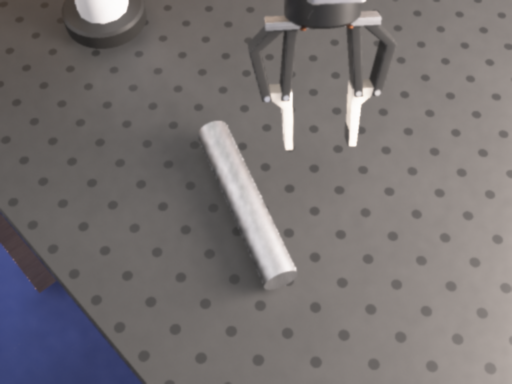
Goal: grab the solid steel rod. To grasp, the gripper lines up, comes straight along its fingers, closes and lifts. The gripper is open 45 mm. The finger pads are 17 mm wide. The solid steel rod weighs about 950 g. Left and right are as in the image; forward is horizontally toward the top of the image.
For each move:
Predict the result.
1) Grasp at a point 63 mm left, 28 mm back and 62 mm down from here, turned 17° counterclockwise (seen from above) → It's held firmly, and lifts cleanly.
